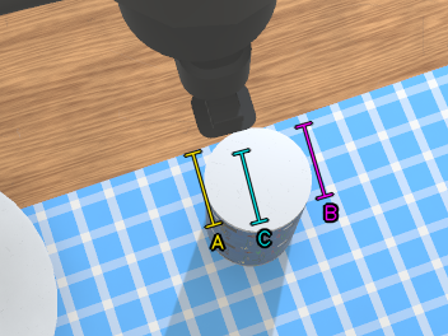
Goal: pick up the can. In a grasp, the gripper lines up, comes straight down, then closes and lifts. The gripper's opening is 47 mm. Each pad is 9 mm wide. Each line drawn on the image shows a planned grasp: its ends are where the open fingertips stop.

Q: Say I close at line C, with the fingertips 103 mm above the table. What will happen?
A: A finger hits the can on the way in.
